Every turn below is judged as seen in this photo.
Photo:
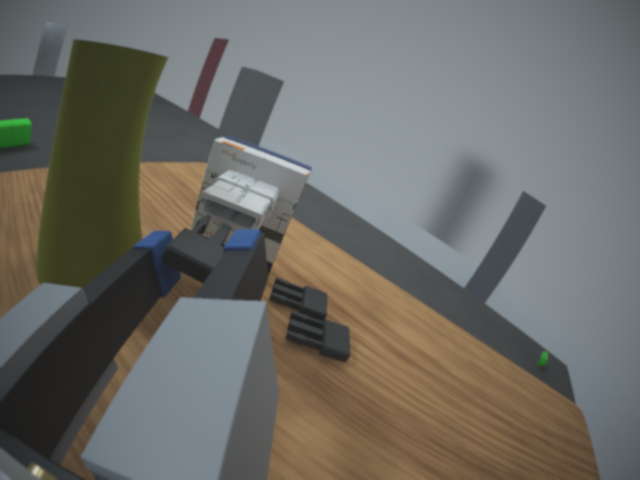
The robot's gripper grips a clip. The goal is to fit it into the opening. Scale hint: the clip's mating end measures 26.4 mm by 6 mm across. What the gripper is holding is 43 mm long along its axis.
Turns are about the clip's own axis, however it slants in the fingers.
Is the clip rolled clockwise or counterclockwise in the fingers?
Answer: Clockwise
